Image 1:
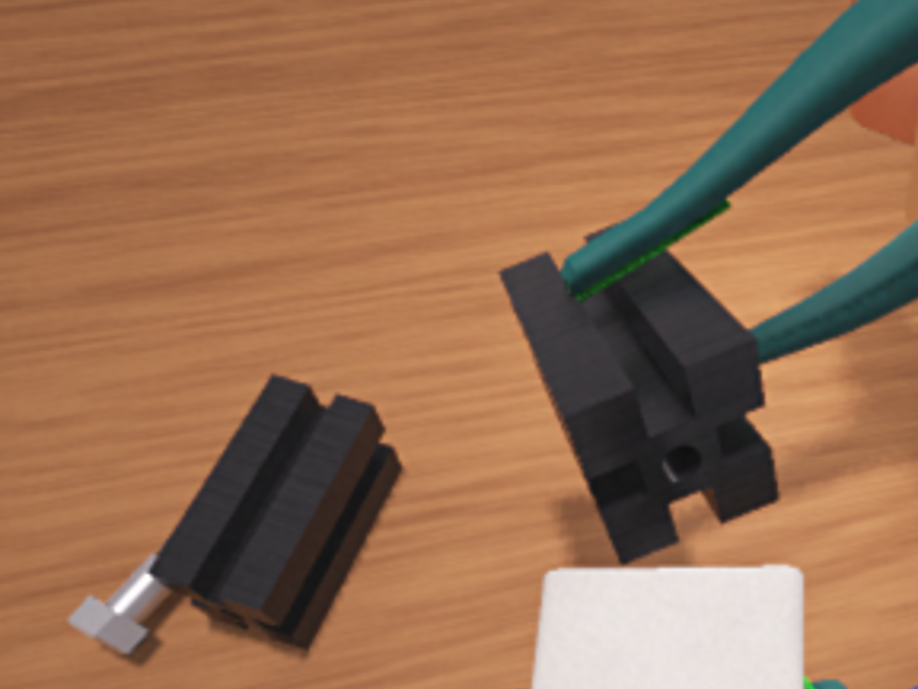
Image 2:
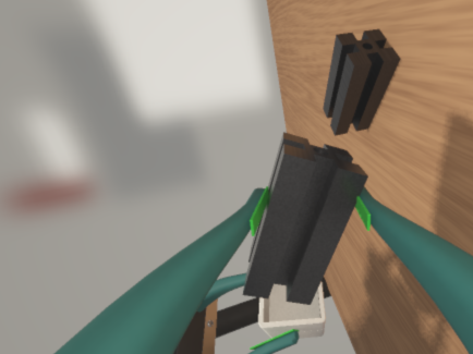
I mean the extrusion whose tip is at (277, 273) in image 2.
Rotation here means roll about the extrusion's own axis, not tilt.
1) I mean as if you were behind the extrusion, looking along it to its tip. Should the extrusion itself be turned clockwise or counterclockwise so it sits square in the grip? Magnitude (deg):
5° clockwise
